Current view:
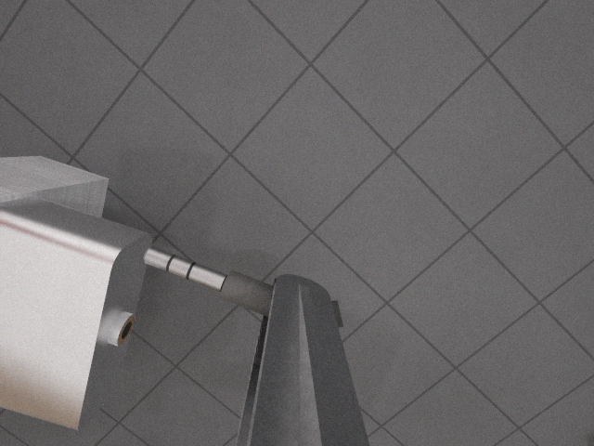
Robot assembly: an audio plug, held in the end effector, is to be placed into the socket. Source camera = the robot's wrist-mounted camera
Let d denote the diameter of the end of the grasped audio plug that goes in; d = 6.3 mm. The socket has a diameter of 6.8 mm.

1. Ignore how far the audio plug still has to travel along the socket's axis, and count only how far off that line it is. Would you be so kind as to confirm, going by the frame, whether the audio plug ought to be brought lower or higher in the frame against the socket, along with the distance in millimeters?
Lower, 27.0 mm
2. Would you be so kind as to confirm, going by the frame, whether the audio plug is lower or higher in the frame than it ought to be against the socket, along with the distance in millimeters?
Higher, 27.0 mm
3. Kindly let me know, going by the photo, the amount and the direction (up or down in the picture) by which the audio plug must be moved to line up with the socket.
Down, 27.0 mm
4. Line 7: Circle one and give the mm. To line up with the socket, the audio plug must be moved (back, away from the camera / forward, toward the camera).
Back, away from the camera, 18.3 mm
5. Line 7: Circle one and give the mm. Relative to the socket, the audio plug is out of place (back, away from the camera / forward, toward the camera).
Forward, toward the camera, 18.3 mm
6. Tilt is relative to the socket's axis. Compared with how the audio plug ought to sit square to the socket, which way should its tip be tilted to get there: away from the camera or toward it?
Toward it
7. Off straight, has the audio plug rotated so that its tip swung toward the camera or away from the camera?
Away from the camera
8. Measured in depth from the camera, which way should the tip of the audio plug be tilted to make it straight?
Toward the camera
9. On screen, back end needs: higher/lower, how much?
Higher, 3°
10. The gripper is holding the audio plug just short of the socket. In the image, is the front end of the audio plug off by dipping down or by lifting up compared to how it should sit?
up
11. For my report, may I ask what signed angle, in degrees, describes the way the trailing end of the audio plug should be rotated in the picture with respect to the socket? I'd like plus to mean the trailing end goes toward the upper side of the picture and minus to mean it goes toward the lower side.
+3°
